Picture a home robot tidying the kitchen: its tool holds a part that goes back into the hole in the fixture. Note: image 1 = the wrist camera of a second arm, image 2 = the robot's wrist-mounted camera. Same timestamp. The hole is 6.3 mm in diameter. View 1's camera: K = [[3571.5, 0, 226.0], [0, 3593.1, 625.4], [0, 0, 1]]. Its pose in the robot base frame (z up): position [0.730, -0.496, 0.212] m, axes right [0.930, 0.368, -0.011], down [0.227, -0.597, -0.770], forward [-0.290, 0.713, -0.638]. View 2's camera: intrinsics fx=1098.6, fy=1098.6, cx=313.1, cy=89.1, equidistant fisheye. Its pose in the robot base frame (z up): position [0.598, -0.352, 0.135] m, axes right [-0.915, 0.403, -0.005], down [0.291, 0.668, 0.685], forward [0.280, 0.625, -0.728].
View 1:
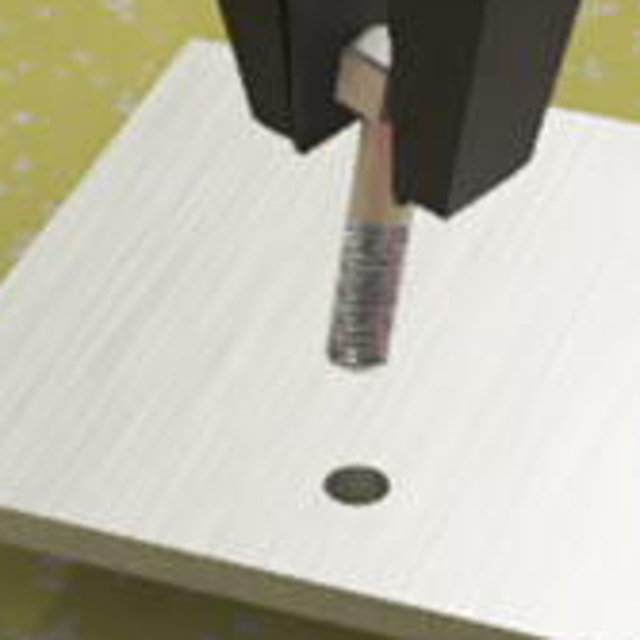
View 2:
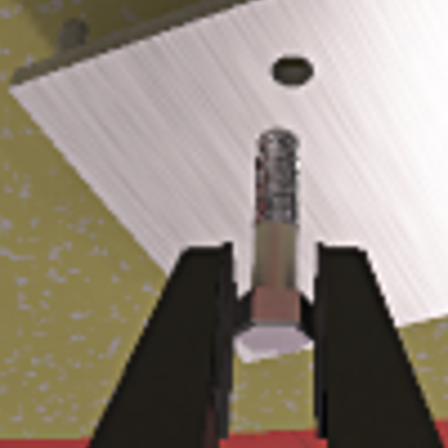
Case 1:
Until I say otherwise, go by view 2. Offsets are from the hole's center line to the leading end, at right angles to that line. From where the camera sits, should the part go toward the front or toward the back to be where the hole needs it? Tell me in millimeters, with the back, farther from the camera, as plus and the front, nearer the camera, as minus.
+1.9 mm
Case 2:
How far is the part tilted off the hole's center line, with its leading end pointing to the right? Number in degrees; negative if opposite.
0
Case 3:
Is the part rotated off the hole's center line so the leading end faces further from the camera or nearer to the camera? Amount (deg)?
nearer, 11°
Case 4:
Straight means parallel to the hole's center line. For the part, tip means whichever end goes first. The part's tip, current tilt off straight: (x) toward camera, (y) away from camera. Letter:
x
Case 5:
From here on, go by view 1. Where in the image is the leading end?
[356, 358]
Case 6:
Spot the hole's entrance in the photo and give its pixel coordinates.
[356, 485]
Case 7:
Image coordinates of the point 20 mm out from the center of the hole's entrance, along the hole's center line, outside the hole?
[359, 299]
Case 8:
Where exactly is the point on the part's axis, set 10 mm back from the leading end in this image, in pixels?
[373, 254]
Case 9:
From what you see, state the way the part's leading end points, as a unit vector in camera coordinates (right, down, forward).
[-0.13, 0.84, 0.52]
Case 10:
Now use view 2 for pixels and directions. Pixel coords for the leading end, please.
[278, 139]
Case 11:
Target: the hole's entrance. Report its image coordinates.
[292, 71]
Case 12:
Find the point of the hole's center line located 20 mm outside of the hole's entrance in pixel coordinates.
[289, 173]
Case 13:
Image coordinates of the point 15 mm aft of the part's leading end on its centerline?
[276, 238]
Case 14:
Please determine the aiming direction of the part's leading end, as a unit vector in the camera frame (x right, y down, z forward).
[0.01, -0.81, 0.58]
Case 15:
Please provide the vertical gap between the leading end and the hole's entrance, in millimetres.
15.5 mm
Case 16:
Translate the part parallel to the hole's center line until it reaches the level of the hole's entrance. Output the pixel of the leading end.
[281, 61]
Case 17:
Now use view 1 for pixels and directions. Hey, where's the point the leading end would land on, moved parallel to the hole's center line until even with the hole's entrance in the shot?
[353, 501]
